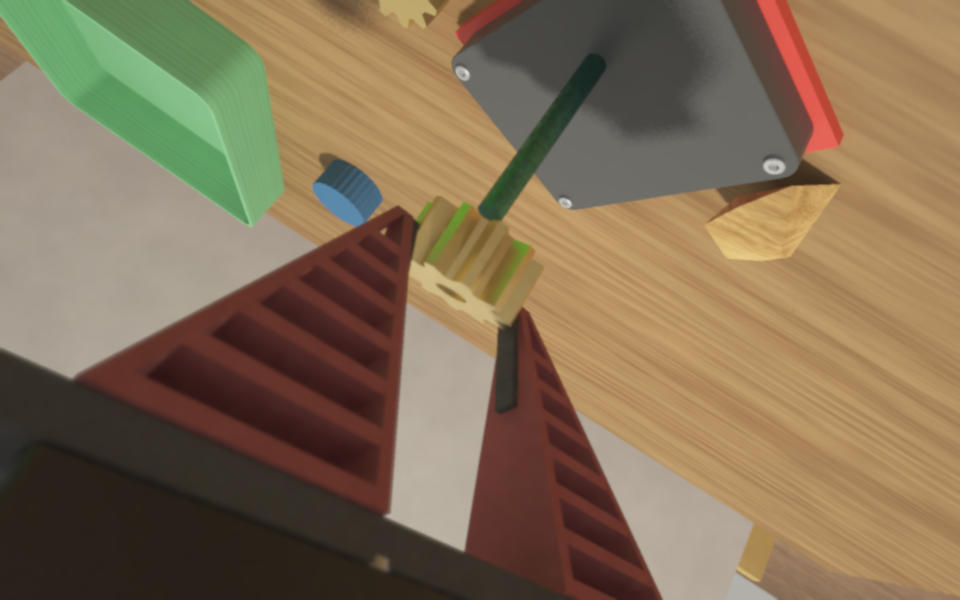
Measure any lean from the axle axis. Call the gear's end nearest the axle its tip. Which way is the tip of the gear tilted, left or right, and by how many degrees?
Left, 3 degrees
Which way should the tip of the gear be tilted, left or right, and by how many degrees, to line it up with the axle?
Right, 3 degrees
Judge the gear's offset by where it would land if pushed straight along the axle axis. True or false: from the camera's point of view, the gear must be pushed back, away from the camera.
False
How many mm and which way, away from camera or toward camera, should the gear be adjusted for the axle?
0.8 mm toward the camera.
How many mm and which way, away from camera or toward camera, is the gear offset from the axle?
0.8 mm away from the camera.
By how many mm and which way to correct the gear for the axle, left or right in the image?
2.3 mm left
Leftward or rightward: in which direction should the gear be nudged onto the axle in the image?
Leftward
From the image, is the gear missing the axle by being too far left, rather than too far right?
No
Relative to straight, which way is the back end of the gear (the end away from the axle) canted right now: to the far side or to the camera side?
Far side
